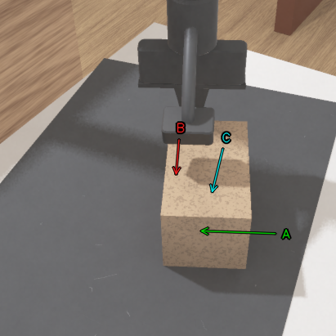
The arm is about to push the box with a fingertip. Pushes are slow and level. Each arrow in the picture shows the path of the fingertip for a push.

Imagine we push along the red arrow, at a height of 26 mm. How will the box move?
It slides, and turns counterclockwise by about 10° (seen from above).
